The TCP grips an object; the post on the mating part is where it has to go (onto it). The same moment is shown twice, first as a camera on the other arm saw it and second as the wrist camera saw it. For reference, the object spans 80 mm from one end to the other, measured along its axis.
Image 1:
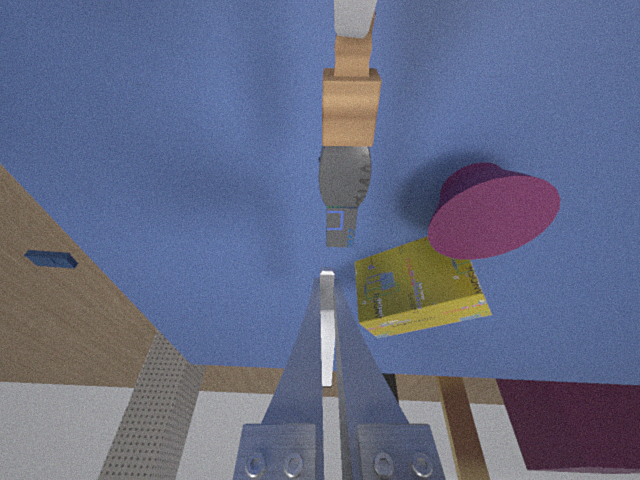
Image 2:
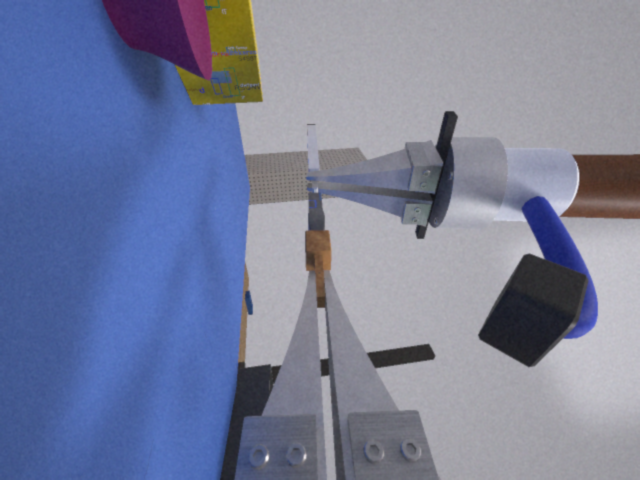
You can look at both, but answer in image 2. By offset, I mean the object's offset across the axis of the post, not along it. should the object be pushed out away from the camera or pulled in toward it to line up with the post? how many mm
pushed out away from the camera, 4 mm
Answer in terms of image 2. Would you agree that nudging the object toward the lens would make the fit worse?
Yes
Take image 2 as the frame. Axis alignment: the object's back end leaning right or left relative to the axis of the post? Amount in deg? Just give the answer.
0°
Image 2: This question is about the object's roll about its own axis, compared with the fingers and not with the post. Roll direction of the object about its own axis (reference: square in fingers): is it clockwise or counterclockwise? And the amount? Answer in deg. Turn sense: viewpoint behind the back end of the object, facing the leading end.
0°
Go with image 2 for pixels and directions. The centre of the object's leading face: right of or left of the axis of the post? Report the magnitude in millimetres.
1 mm left
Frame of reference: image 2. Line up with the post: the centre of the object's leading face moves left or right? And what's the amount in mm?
1 mm right
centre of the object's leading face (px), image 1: [339, 240]
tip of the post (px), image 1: [327, 269]
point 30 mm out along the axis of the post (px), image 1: [329, 211]
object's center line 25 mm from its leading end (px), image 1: [343, 182]
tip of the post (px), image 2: [315, 191]
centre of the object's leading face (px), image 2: [314, 199]
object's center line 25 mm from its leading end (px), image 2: [316, 223]
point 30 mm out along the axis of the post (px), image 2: [316, 217]
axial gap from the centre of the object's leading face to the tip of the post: 16 mm
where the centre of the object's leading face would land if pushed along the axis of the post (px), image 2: [314, 186]
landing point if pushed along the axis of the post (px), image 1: [337, 268]
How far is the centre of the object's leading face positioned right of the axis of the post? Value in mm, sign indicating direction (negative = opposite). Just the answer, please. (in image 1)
4
